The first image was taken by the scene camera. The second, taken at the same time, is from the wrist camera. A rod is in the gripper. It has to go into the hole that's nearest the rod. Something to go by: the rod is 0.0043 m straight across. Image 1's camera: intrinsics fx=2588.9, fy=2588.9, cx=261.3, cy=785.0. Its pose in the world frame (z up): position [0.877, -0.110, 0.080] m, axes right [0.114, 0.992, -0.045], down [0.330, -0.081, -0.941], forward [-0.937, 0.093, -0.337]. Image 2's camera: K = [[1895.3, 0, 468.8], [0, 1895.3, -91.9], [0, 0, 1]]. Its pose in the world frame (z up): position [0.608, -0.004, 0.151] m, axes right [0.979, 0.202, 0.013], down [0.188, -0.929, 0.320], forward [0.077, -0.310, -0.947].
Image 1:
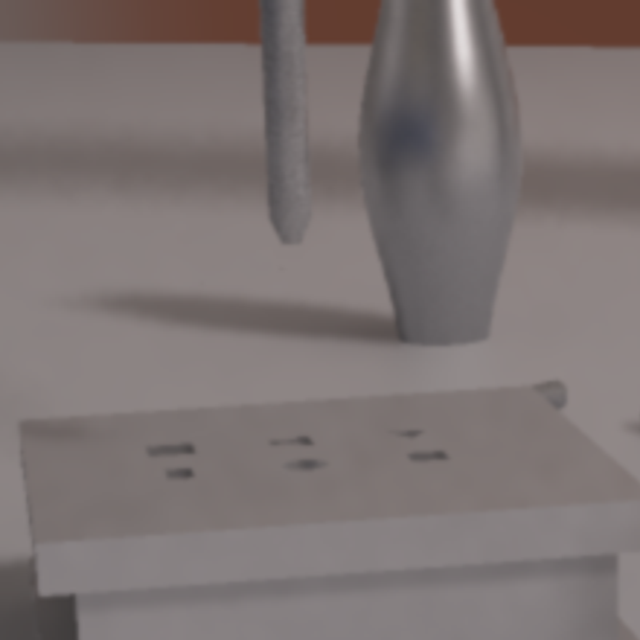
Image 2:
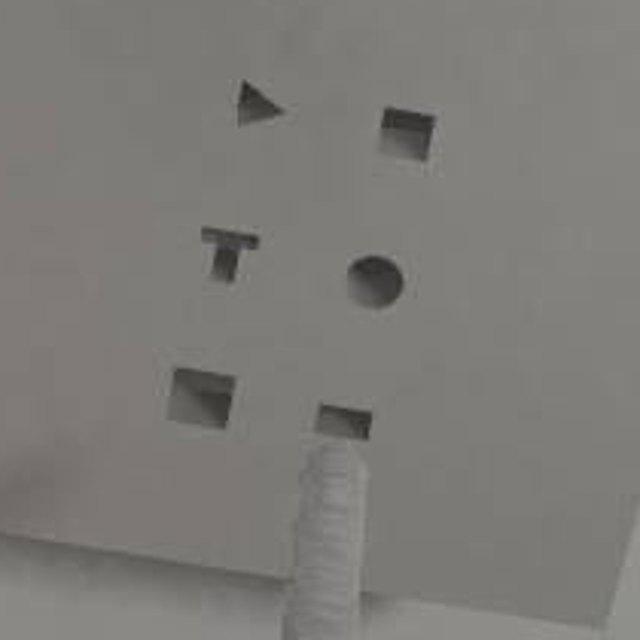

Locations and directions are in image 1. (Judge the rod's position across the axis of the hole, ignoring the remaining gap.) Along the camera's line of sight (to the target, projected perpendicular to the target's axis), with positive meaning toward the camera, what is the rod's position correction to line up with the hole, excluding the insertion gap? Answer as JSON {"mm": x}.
{"mm": 1.7}
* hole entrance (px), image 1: (304, 464)
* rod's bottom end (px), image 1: (291, 243)
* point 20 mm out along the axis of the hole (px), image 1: (296, 268)
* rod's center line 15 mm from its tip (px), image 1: (285, 89)
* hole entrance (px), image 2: (373, 282)
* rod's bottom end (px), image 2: (335, 450)
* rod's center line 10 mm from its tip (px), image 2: (327, 546)
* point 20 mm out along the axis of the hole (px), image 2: (363, 432)
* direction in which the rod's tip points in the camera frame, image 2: [-0.01, -0.32, 0.95]
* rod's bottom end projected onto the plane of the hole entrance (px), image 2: (351, 280)
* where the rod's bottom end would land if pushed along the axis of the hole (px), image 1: (300, 461)
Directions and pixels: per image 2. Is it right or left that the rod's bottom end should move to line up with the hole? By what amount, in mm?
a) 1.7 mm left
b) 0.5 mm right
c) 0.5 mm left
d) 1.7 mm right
d
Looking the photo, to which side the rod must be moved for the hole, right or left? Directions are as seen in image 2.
Right
